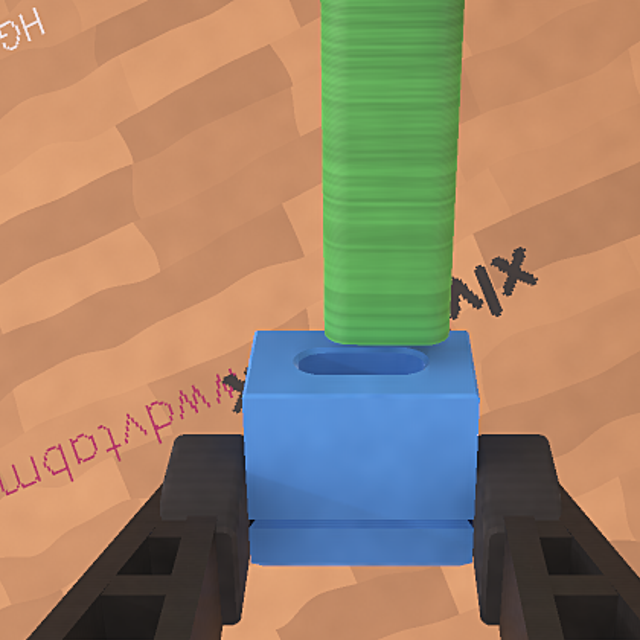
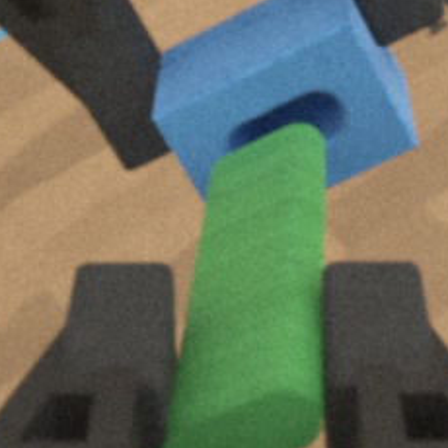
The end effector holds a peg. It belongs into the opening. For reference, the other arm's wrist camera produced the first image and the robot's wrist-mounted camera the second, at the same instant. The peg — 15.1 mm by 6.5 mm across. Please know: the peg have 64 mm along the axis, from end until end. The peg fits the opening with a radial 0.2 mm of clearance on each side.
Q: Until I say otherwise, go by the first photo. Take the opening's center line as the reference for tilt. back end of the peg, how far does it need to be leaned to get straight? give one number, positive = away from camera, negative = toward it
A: +4°

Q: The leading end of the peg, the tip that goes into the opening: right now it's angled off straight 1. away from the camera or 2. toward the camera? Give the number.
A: 1

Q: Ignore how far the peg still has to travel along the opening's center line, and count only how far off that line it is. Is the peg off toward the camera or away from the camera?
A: away from the camera

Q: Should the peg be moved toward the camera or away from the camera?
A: toward the camera

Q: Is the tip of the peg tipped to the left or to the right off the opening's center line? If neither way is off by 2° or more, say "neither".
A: neither

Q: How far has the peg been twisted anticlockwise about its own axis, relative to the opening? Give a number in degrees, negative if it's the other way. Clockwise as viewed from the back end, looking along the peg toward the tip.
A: 0

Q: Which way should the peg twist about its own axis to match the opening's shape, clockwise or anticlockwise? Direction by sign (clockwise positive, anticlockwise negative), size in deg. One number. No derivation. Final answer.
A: 0

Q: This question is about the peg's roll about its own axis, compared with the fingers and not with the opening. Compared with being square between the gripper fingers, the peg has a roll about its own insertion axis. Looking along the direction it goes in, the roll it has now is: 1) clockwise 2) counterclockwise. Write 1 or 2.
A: 2

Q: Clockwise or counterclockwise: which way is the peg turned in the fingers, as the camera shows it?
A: counterclockwise
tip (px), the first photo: [386, 332]
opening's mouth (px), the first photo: [361, 360]
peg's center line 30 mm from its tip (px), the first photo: [391, 86]
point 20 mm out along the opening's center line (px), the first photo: [360, 202]
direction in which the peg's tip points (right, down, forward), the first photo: [-0.01, 0.84, 0.53]
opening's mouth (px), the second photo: [285, 133]
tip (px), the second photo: [267, 162]
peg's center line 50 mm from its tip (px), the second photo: [249, 361]
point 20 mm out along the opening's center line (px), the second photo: [287, 206]
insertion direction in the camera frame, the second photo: [0.01, -0.47, 0.88]
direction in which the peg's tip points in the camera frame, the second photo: [0.04, -0.42, 0.90]
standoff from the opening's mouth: 3 mm
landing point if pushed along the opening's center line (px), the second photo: [267, 151]
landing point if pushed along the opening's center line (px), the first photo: [386, 356]

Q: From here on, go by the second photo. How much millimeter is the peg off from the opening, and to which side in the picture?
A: 2 mm to the left

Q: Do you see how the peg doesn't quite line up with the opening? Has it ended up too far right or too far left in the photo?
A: It's ended up too far left.
